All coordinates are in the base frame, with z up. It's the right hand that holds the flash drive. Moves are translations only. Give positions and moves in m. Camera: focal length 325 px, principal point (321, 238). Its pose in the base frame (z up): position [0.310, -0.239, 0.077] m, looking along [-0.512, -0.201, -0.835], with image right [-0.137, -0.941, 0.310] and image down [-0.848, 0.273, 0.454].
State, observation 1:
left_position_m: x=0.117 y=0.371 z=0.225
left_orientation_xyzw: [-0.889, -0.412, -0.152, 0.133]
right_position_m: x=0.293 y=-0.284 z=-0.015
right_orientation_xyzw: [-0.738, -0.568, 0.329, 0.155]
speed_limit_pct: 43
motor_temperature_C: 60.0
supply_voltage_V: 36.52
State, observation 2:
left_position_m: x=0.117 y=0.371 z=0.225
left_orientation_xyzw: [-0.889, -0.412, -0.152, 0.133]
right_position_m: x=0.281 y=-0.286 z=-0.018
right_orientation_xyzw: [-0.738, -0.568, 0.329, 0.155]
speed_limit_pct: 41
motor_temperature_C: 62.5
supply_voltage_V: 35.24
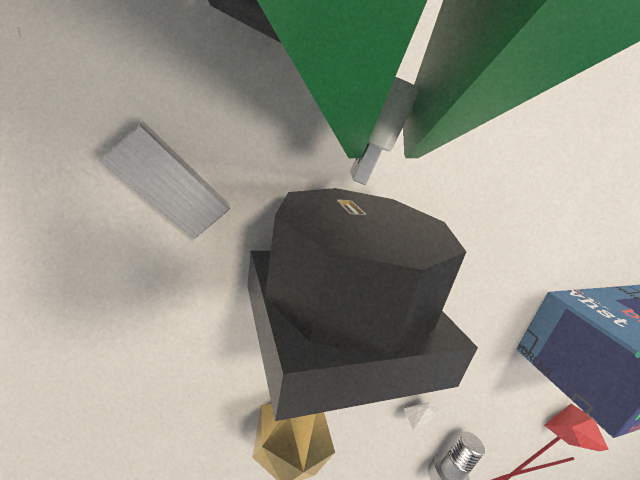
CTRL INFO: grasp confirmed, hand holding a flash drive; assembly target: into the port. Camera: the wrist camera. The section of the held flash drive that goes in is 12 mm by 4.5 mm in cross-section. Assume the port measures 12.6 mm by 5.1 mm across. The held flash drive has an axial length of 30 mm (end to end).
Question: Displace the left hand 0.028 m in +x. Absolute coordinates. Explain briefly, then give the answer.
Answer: Now at x=0.117 y=0.371 z=0.225
Move by x=0.028 y=0.000 z=0.000
x: 0.117 + 0.028 = 0.145
y: 0.371 + 0.000 = 0.371
z: 0.225 + 0.000 = 0.225
So: x=0.145 y=0.371 z=0.225

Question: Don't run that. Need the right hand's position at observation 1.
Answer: x=0.293 y=-0.284 z=-0.015

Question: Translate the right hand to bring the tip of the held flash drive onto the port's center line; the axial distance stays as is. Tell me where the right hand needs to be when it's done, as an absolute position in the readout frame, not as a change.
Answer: x=0.280 y=-0.288 z=-0.022
